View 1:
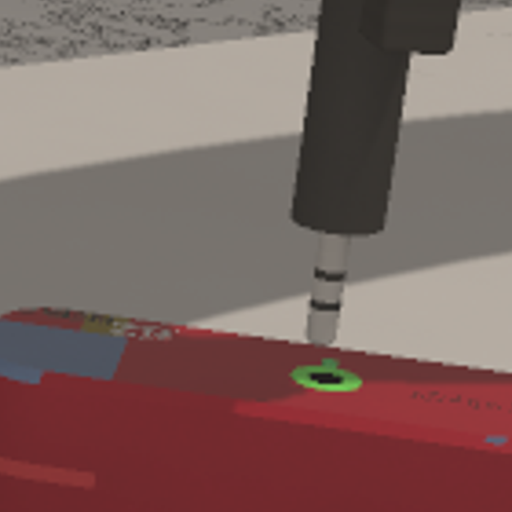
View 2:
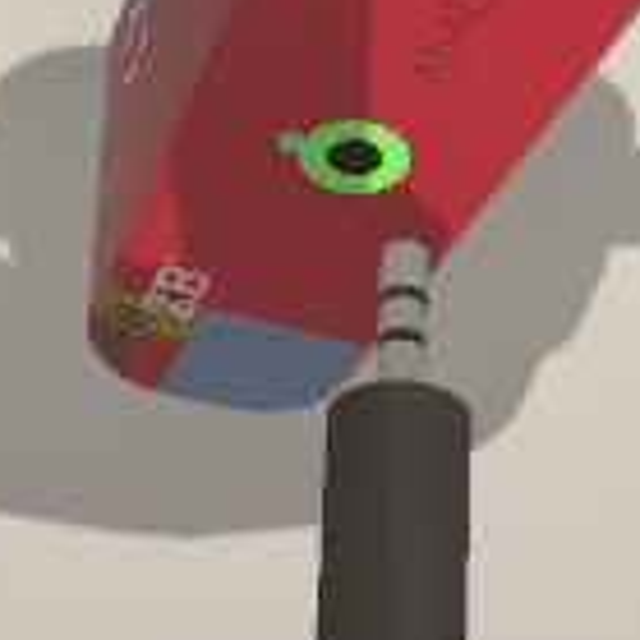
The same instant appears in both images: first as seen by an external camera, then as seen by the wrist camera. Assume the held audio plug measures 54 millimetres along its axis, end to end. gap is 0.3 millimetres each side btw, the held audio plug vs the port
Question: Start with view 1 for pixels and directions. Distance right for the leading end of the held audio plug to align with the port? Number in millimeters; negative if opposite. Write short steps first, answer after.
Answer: Leading end at (319, 342), port at (326, 378)
Gap along the axis ≈ 5.7 mm
Pushed straight in, it lands at (312, 390)
Its miss has a component of 12.0 px left
Scale that way ≈ 8.82 px/mm
Offset = 12.0 / 8.82 = 1.4 mm
=> 1.4

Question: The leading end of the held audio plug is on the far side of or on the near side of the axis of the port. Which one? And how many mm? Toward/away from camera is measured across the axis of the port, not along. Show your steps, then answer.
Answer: View 1: leading end at (319, 342), port at (326, 378)
View 2: leading end at (405, 249), port at (354, 157)
Let g be the gap along the axis, d the offset away from view 1's camera, and s the offset to the right in view 1
s ≈ -1.4 mm
In view 1 it looks 3.9 mm out along the axis: 0.94 g + 0.33 d = 3.9
In view 2 it looks 3.9 mm across the axis (right is positive): -0.94 d + 0.33 s = 3.9
Solving: g = 5.8 mm, d = -4.6 mm
=> near side, 4.6 mm
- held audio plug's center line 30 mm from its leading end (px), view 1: (358, 78)
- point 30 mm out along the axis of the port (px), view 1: (366, 122)
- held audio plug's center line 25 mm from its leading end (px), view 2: (394, 557)
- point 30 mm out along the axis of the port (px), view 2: (345, 529)
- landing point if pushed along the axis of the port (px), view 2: (406, 183)
